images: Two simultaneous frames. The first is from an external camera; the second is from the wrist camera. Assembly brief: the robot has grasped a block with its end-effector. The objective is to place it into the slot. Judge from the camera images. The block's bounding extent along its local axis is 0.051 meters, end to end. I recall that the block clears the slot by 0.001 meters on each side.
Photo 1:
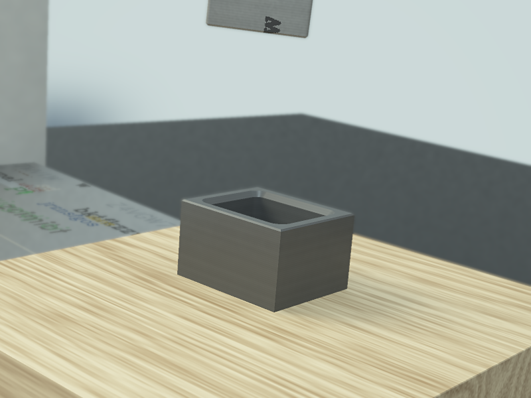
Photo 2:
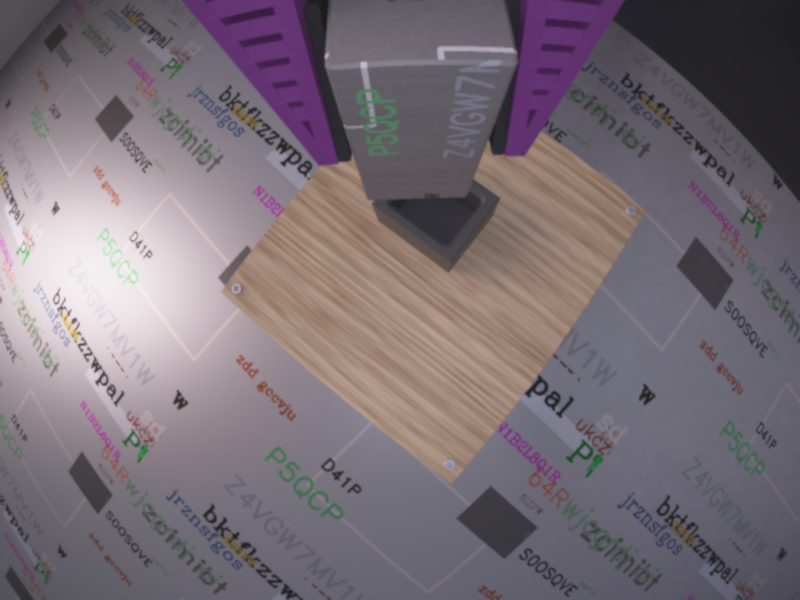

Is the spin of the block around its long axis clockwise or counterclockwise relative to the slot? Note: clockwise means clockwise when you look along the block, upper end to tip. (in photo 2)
Counterclockwise
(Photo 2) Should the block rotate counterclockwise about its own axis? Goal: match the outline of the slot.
No
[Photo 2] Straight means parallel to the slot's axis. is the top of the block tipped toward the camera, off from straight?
yes
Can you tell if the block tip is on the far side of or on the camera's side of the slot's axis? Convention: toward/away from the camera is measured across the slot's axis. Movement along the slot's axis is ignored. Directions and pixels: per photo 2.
Camera's side
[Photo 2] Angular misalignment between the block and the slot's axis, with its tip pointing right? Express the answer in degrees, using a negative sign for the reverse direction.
-3
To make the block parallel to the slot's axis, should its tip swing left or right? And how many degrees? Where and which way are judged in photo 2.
Right, 3 degrees
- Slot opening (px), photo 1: [268, 206]
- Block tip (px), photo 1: [258, 28]
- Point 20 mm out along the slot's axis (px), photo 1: [274, 126]
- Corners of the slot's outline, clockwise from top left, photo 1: [204, 200], [258, 191], [332, 212], [279, 223]
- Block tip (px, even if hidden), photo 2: [415, 163]
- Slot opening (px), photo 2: [436, 199]
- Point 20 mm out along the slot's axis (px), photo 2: [436, 176]
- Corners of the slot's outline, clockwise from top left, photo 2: [424, 157], [484, 199], [448, 245], [387, 201]
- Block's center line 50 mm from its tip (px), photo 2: [418, 16]
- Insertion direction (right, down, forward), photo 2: [0.07, 0.13, 0.99]
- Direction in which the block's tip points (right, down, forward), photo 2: [0.02, 0.10, 1.00]
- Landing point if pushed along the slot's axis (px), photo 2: [420, 219]
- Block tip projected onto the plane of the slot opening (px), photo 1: [244, 210]
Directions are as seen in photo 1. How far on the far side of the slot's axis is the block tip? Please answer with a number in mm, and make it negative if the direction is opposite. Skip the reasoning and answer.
-6.3
